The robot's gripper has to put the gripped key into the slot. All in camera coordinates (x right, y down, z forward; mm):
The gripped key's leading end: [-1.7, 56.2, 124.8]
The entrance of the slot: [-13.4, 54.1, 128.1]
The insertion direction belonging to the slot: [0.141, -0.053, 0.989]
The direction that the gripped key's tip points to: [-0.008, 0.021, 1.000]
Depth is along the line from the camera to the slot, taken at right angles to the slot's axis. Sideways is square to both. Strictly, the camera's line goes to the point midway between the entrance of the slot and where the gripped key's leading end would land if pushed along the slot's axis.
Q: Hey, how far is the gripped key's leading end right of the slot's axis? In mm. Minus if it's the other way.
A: 12
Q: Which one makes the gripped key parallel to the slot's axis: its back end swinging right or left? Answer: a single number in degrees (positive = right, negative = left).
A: -6
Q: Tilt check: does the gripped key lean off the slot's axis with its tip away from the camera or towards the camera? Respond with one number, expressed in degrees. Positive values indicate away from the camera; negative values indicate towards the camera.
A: 7
